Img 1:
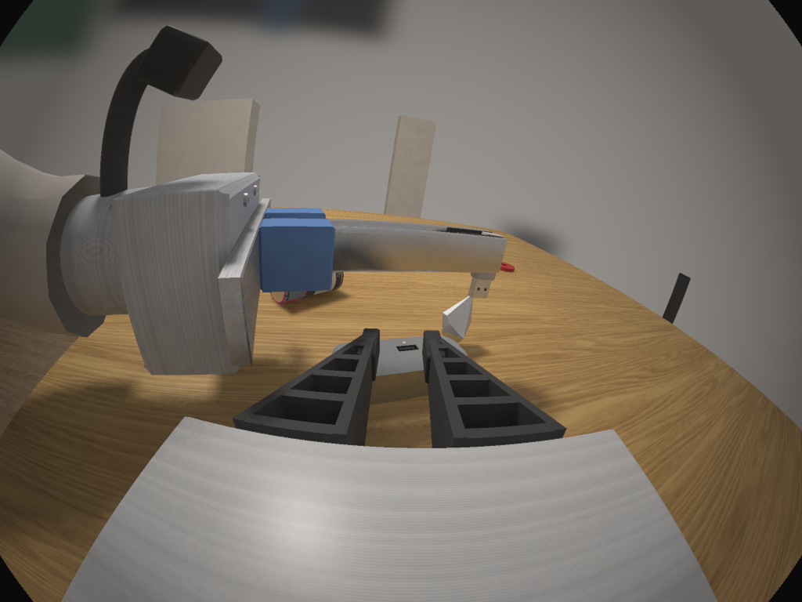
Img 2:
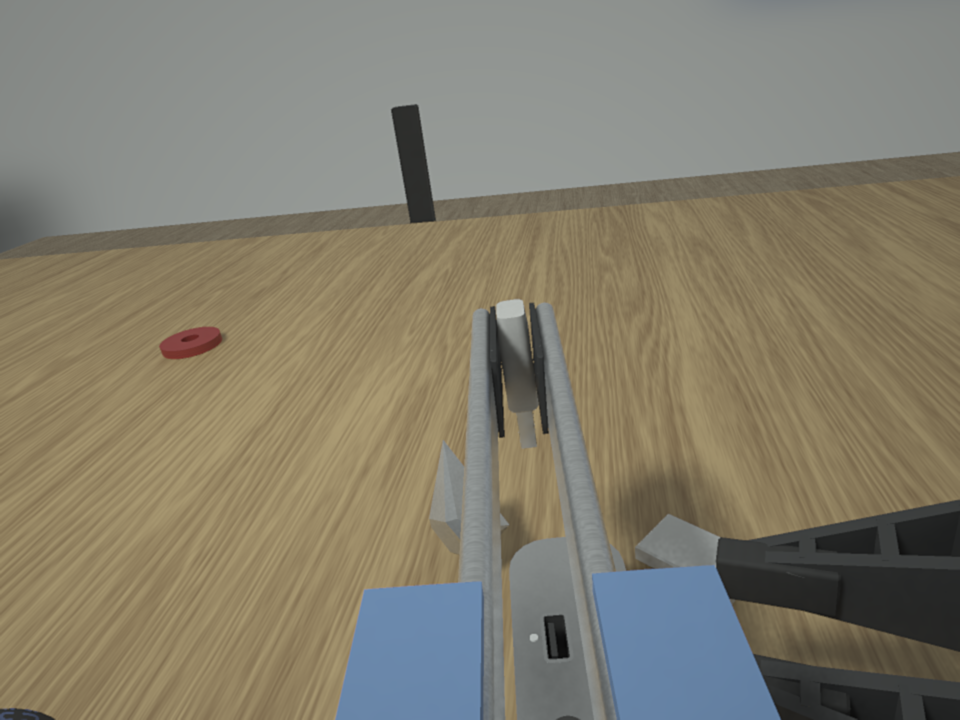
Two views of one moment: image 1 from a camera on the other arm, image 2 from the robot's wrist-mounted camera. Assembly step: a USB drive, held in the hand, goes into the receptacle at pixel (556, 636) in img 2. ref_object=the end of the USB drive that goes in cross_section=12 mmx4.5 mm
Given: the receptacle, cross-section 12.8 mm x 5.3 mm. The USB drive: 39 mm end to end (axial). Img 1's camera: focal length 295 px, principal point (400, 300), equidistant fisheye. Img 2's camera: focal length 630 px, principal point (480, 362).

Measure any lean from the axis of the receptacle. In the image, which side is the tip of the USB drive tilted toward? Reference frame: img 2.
Right
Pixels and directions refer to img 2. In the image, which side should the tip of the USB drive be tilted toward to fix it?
Left
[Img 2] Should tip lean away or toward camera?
away
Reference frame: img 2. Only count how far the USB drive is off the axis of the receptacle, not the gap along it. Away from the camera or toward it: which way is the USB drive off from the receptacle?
away
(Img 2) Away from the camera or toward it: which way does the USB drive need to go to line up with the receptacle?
toward
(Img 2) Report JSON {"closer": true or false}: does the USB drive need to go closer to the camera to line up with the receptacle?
{"closer": true}
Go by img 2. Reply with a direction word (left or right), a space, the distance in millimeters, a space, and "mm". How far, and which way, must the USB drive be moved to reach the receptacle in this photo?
right 2 mm
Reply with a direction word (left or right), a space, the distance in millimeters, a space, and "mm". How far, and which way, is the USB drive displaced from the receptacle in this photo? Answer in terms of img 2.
left 2 mm
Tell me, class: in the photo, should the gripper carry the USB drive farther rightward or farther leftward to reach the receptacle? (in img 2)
It should carry it farther rightward.
